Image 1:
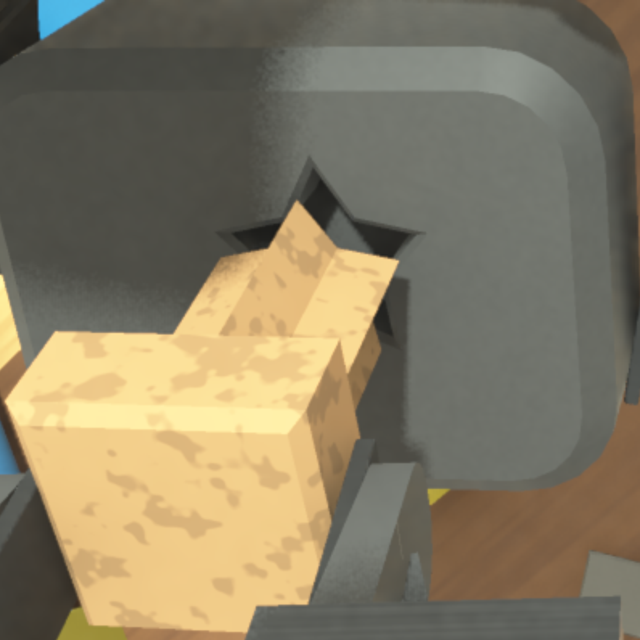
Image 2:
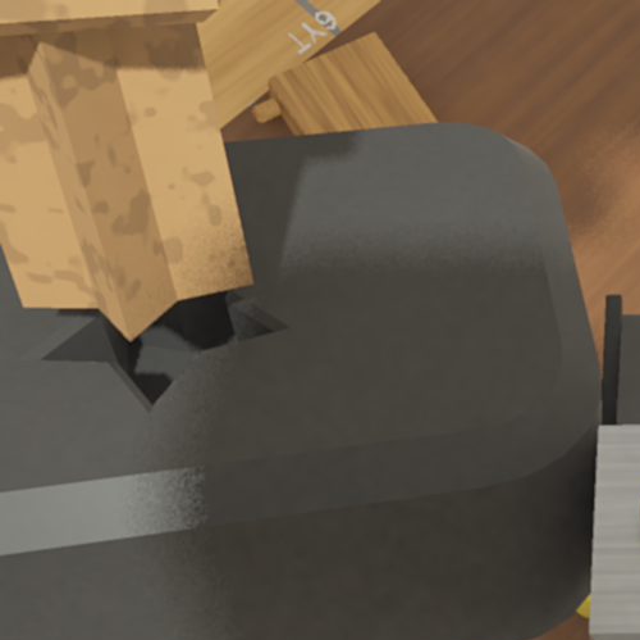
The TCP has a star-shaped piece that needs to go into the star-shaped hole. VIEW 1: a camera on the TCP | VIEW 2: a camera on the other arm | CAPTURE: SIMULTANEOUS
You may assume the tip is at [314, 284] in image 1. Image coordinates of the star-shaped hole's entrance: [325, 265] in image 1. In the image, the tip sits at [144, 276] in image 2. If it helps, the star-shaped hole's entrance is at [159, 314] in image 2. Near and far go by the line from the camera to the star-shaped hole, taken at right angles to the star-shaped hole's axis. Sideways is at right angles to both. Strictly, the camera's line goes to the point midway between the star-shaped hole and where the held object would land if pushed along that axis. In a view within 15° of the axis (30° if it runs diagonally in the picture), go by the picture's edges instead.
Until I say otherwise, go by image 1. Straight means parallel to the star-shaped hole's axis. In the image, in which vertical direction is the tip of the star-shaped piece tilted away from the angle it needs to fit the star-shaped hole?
Up
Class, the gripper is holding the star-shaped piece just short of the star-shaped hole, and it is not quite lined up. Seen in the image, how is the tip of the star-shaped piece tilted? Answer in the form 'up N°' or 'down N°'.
up 8°
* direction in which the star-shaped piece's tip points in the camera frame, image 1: [0.12, -0.62, 0.77]
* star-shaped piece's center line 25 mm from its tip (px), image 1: [203, 499]
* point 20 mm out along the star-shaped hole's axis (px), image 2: [63, 41]
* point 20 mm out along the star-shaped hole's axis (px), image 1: [238, 386]
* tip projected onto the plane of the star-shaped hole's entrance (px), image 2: [157, 313]
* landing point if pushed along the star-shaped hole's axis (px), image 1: [326, 267]
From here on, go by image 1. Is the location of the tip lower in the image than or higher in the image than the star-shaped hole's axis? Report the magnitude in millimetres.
lower, 0.2 mm
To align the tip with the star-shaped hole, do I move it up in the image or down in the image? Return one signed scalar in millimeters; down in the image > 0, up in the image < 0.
-0.2
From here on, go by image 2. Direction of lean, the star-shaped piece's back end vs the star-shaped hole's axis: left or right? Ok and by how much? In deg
right, 3°
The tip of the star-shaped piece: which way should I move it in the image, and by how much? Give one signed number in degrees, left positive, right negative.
-3°
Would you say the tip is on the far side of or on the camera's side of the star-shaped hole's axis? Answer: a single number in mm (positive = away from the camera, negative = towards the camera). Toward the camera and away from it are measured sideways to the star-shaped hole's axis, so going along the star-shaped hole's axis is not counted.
0.2
